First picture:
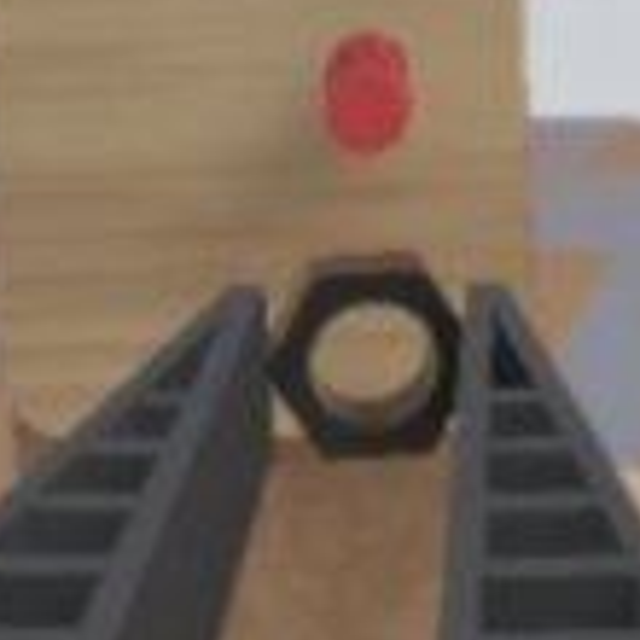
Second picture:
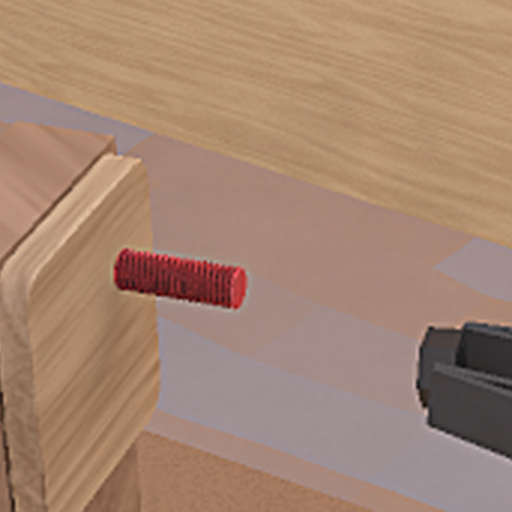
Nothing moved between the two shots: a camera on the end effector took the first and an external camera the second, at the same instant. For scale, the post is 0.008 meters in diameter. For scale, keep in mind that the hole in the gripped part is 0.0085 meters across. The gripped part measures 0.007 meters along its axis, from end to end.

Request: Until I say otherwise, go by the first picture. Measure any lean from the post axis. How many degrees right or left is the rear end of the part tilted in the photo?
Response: 5° right.
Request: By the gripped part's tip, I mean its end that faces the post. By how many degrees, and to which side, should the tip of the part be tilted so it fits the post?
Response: 5° to the right
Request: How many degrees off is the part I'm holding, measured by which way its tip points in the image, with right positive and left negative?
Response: -5°
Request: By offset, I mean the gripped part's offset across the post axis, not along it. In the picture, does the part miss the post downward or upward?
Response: It misses downward in the picture.
